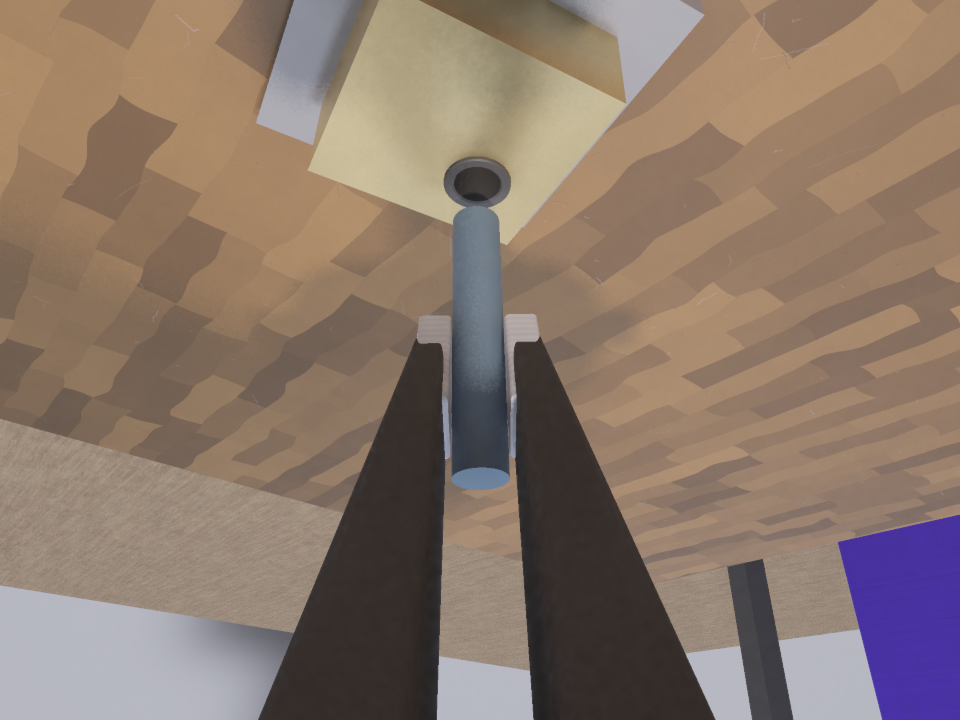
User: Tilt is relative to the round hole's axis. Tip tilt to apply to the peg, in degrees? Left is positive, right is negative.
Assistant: -2.2°
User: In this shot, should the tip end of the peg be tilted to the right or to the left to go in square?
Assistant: It should be tilted to the right.
